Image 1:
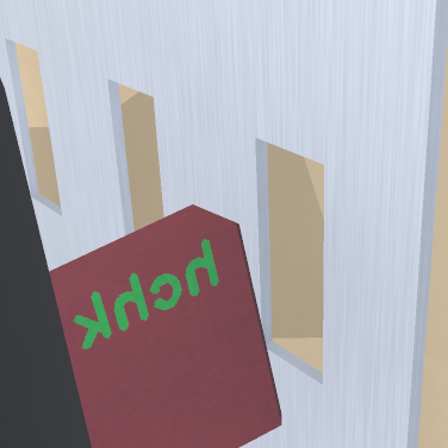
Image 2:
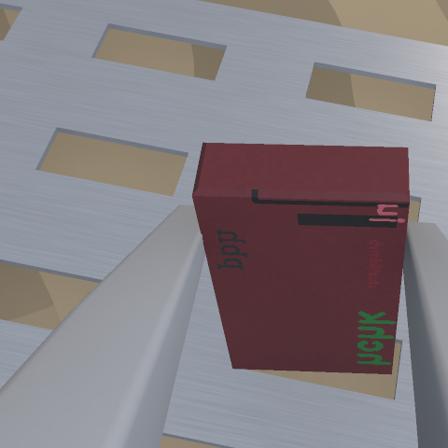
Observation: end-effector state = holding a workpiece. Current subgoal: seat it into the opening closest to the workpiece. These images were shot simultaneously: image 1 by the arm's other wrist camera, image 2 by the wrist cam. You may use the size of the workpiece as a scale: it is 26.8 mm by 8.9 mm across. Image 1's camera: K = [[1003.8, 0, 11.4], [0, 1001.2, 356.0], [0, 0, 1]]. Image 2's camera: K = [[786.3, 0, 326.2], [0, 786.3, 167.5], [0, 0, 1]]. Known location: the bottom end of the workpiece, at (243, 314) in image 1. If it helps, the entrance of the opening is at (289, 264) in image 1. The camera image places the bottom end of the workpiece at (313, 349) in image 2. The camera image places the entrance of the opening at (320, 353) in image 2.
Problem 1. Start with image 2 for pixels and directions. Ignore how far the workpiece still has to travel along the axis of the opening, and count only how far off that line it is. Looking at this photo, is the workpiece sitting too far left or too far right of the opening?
It's sitting too far left.
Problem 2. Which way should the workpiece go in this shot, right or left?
It should go right.
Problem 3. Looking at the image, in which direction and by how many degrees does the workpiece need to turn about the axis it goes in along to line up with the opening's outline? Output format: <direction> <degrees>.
clockwise 7
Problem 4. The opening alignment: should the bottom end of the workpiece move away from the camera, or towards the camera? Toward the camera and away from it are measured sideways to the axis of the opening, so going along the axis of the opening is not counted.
Away
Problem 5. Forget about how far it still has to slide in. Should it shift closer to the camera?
No
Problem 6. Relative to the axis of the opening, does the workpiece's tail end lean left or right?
Left
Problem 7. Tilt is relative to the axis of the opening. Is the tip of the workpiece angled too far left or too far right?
Too far right
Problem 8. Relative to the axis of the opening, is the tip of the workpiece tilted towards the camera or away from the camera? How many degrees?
Towards, 4 deg
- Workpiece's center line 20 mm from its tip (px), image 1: (93, 388)
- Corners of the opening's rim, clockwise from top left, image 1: (255, 137), (324, 164), (322, 384), (262, 345)
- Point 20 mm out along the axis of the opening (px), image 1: (152, 323)
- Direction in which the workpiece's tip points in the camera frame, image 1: [0.88, -0.43, 0.19]
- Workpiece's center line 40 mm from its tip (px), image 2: (304, 207)
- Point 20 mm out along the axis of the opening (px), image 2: (328, 306)
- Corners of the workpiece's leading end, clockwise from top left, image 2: (242, 327), (387, 332), (387, 372), (237, 366)
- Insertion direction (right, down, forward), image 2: [-0.08, 0.58, 0.81]
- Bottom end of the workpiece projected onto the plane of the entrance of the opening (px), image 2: (310, 371)
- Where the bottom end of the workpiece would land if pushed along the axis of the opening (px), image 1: (310, 284)
